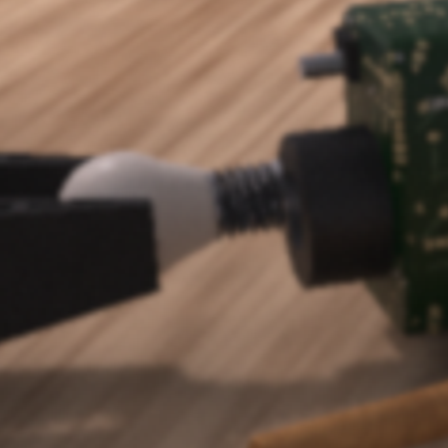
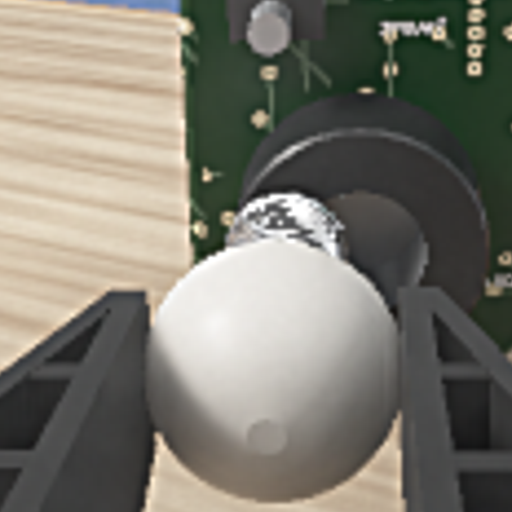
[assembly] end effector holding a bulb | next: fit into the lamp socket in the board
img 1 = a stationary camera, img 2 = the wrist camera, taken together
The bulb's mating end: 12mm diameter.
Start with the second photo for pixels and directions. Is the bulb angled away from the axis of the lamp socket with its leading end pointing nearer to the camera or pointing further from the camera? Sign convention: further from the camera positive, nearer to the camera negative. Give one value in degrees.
-2
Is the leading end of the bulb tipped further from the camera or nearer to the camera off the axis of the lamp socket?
Nearer
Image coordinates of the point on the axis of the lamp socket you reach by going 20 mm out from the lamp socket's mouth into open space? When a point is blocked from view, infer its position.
(360, 342)
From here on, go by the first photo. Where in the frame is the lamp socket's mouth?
(293, 211)
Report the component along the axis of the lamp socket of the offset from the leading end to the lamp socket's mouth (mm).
0.3 mm
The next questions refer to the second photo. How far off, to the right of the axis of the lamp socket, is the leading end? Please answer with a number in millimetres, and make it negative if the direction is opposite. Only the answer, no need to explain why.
-7.1
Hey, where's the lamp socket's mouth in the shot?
(359, 254)
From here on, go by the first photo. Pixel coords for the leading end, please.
(282, 194)
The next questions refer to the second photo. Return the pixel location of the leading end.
(286, 248)
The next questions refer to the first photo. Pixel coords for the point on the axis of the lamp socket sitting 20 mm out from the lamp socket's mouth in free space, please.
(167, 227)
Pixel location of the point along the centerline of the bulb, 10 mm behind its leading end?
(220, 204)
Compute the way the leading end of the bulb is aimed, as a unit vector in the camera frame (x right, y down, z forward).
[0.95, -0.16, 0.27]
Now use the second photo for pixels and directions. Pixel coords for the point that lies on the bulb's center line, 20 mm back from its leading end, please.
(276, 341)
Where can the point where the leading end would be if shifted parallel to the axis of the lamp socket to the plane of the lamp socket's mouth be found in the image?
(287, 246)
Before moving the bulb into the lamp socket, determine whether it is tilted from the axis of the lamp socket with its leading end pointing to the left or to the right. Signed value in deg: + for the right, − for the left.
0
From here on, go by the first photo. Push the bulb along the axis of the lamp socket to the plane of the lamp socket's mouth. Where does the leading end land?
(284, 194)
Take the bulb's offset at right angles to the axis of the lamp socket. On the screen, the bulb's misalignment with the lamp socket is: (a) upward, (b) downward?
(a) upward
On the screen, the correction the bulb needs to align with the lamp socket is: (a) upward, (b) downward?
(b) downward
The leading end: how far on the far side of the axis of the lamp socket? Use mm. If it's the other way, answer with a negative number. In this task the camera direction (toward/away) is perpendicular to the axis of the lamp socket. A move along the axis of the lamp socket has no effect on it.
6.4
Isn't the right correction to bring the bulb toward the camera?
Yes
